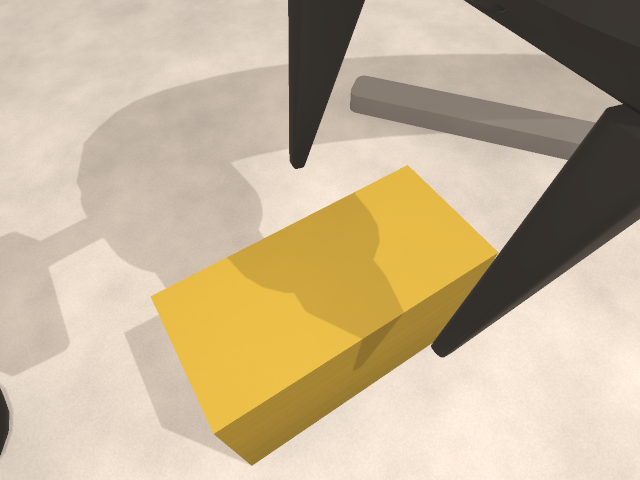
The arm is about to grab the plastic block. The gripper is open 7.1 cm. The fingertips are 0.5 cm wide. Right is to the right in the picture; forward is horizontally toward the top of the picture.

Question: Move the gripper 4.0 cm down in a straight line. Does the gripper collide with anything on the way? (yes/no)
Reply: no
